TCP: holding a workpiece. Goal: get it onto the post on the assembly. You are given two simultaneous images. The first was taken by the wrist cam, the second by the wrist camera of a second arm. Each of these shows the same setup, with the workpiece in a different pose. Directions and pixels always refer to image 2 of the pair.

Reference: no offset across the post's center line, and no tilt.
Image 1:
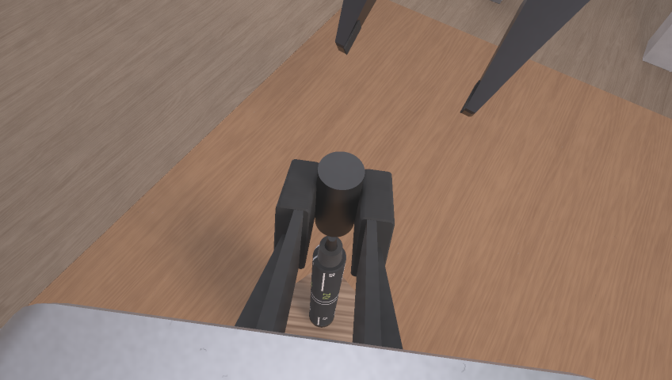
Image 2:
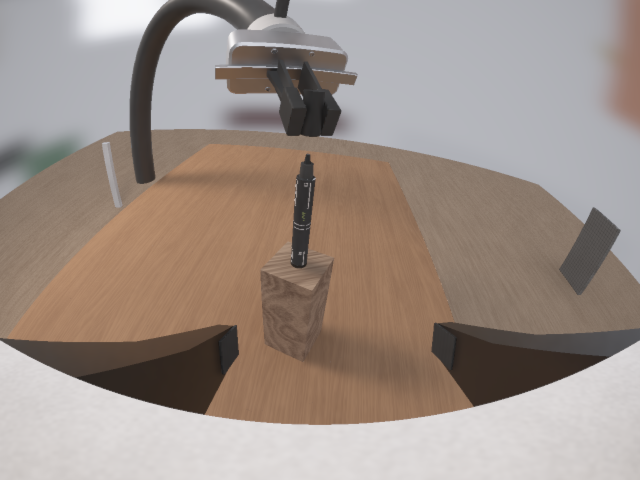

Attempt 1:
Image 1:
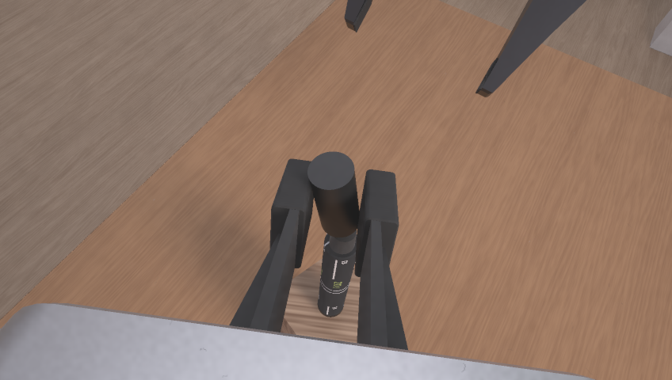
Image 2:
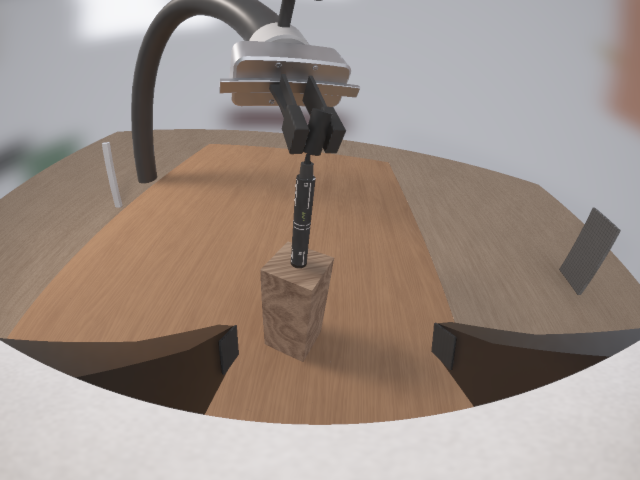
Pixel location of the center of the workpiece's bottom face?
(310, 152)
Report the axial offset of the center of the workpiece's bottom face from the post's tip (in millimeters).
1 mm

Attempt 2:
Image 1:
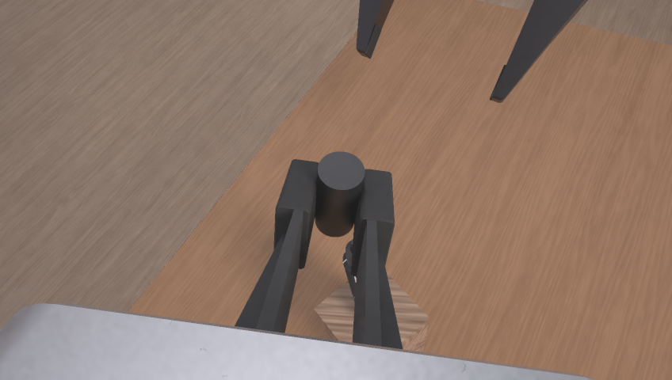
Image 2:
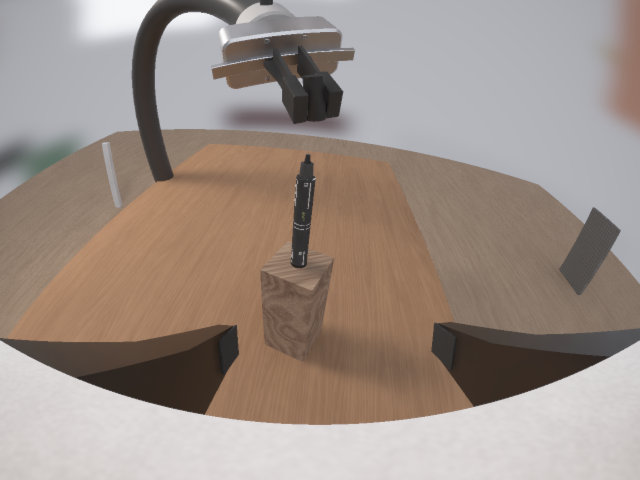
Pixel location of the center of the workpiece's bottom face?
(316, 118)
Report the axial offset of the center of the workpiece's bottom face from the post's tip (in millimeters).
27 mm

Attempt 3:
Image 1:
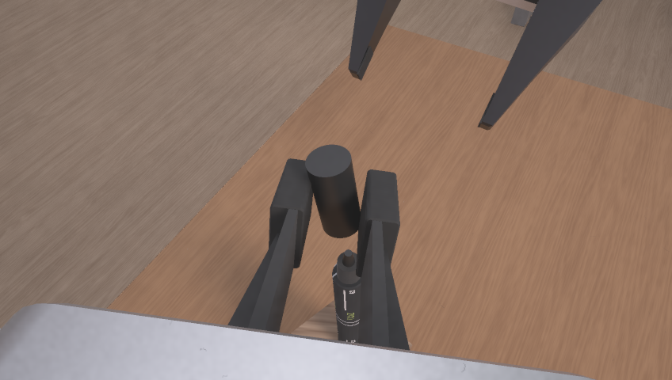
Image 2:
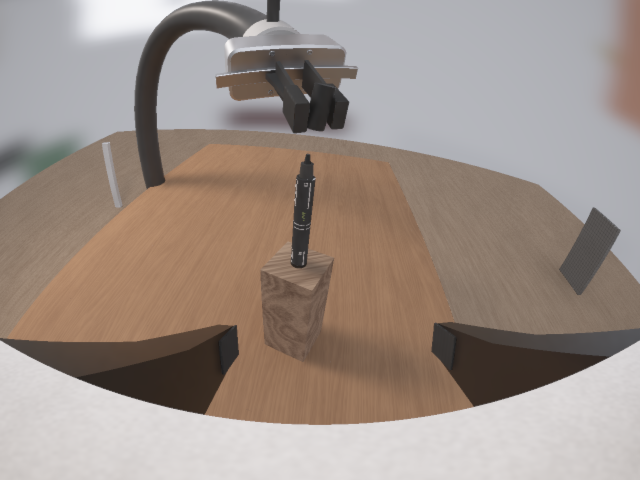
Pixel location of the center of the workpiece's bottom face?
(314, 128)
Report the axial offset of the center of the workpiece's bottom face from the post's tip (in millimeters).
21 mm

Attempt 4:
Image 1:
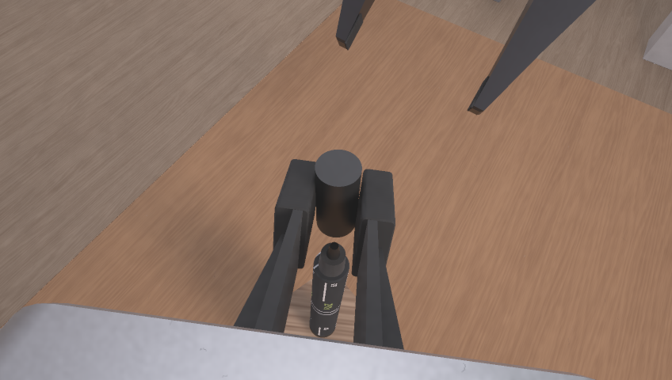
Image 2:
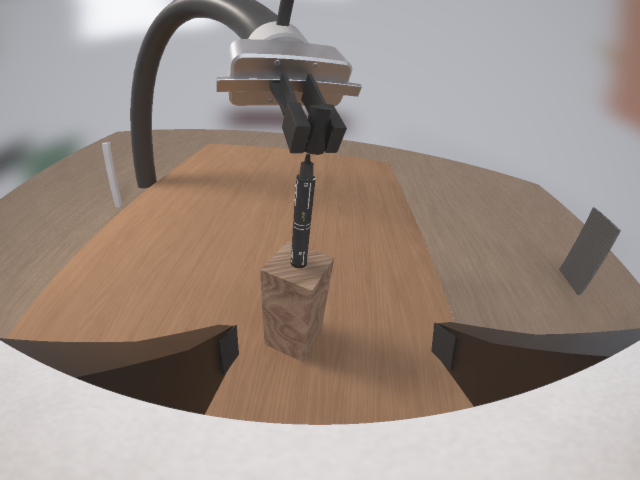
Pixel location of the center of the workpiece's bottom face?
(313, 151)
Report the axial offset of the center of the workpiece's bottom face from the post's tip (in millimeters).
5 mm

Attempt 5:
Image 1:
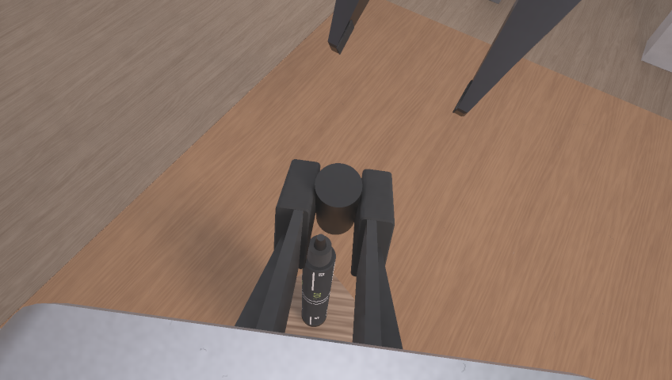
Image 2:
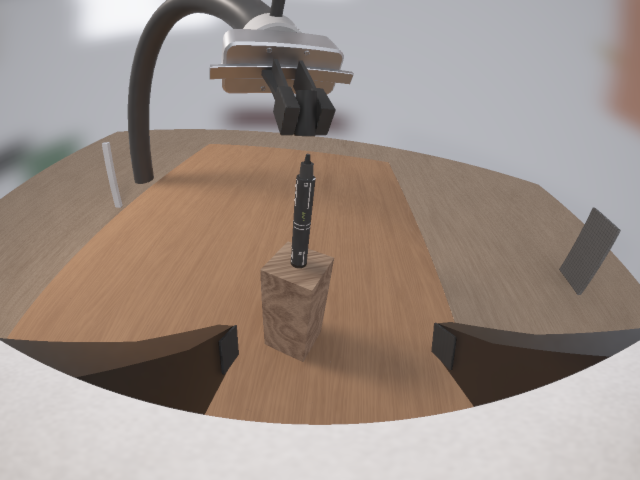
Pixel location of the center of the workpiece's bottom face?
(304, 135)
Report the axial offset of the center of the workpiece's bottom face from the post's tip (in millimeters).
15 mm
